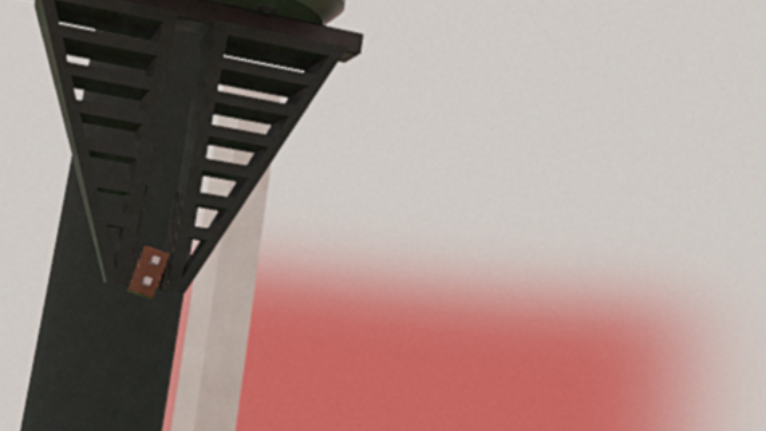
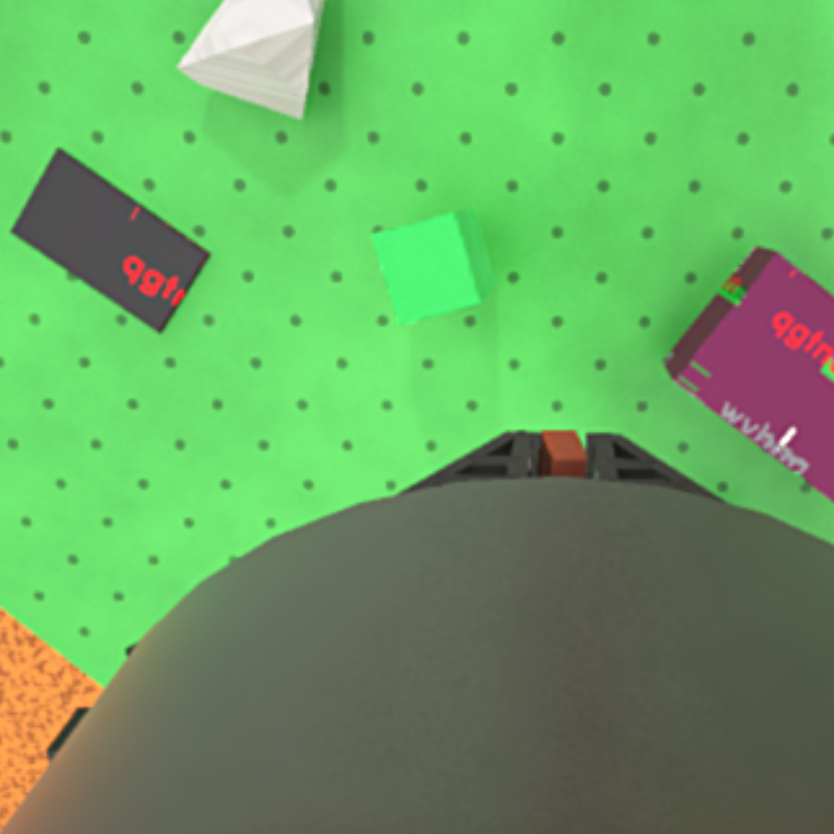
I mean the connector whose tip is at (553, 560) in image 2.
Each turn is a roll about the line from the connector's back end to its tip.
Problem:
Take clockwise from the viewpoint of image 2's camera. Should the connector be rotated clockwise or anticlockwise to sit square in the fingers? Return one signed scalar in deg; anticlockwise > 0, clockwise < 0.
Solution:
-11.4

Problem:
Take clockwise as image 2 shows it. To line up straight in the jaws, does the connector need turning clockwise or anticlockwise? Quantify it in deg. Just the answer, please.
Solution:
11.4 degrees clockwise

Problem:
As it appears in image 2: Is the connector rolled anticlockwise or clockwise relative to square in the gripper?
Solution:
anticlockwise

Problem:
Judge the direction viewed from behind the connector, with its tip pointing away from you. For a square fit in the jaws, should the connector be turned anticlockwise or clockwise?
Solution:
clockwise
